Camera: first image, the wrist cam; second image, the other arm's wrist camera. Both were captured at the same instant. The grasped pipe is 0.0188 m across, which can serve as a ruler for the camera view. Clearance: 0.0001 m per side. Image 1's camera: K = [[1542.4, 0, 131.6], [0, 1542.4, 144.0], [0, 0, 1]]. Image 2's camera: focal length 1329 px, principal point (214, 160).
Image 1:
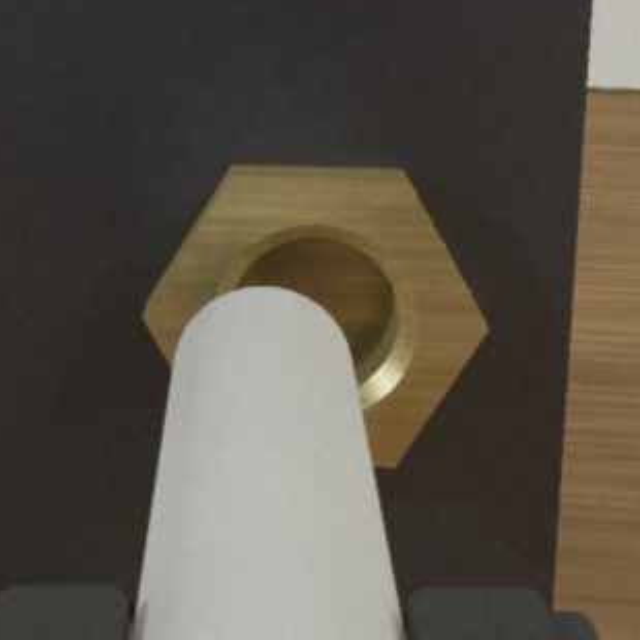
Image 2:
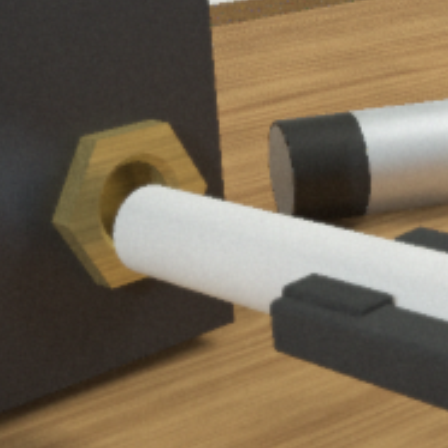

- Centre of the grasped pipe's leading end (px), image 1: (262, 372)
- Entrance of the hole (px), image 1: (314, 324)
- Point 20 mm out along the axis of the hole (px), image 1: (322, 386)
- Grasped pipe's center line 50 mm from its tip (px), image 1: (267, 601)
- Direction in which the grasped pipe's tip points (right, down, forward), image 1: [0.08, -0.19, 0.98]
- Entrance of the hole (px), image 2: (140, 205)
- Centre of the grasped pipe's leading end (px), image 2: (149, 229)
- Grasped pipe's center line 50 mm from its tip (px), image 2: (318, 276)
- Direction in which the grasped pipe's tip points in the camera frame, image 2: [-0.65, -0.13, 0.75]
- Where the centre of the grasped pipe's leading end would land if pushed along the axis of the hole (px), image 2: (120, 220)
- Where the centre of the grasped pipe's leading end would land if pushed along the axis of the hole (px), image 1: (262, 341)
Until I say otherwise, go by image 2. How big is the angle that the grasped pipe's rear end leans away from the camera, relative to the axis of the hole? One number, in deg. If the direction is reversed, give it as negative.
0
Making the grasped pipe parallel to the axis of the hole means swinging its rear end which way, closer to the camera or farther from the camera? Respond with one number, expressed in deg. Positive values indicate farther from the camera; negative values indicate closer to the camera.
0
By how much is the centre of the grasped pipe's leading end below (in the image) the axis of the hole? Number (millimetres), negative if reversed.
4.5
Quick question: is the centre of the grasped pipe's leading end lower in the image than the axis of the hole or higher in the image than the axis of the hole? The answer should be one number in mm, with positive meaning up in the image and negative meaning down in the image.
-4.5
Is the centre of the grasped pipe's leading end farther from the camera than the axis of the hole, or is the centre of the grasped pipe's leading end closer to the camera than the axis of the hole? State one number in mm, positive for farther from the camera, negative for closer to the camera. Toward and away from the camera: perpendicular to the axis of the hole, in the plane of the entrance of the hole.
-4.2
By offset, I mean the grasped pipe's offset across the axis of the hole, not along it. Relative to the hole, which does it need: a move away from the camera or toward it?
away
